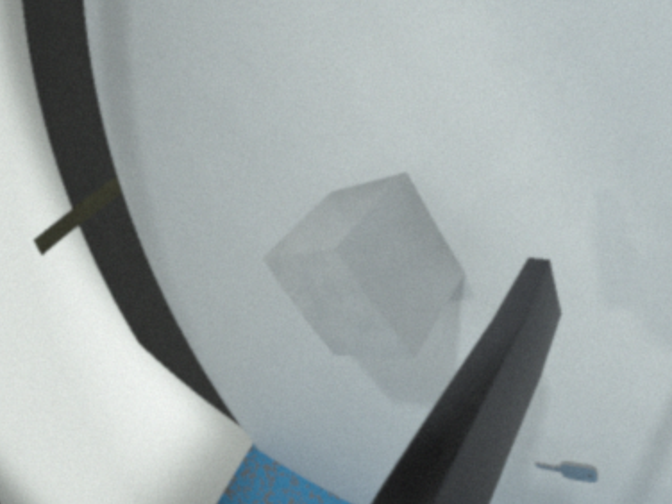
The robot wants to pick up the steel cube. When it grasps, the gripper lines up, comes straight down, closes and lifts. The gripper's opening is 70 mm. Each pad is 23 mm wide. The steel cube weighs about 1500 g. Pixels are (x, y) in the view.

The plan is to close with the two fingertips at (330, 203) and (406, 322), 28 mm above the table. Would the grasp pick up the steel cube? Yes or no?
Yes
